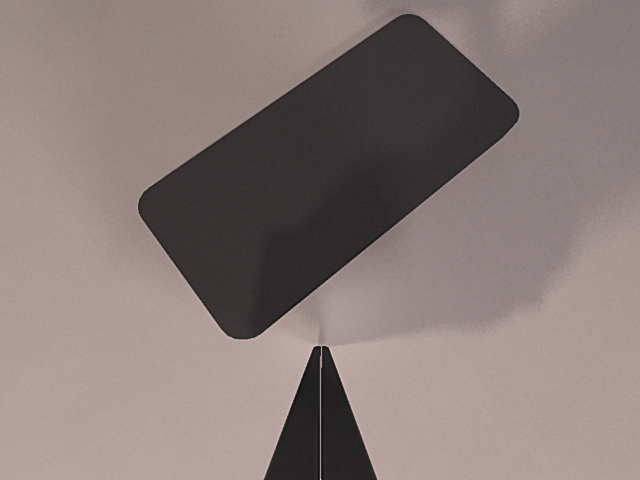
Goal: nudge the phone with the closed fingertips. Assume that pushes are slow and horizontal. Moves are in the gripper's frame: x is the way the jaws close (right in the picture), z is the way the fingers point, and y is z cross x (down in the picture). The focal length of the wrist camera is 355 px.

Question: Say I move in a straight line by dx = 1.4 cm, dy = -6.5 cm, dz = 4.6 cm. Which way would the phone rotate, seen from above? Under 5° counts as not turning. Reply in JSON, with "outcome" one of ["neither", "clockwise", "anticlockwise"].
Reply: {"outcome": "neither"}

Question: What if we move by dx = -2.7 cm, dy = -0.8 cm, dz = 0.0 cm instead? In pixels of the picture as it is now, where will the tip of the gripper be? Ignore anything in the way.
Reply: (249, 332)

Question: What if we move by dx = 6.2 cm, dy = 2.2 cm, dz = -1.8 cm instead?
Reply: (497, 436)

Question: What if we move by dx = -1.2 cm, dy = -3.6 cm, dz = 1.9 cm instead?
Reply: (290, 242)
